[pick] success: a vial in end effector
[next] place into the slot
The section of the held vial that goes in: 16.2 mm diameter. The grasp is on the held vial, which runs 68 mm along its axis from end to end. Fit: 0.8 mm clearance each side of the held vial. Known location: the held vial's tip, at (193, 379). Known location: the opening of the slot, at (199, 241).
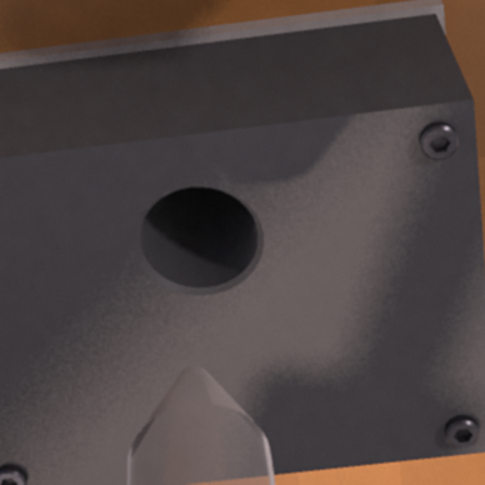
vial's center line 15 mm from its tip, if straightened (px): (189, 470)
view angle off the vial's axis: 38°
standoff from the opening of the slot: 30 mm
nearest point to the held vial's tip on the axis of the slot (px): (192, 378)
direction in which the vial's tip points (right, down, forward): [-0.08, -0.33, 0.94]

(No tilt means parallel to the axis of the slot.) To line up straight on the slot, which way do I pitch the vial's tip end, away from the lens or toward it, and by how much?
Toward the lens, 3°

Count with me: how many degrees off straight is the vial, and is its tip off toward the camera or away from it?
3 degrees, away from the camera.
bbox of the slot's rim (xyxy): [139, 189, 258, 291]
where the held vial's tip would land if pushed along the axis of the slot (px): (200, 243)
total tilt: 5°
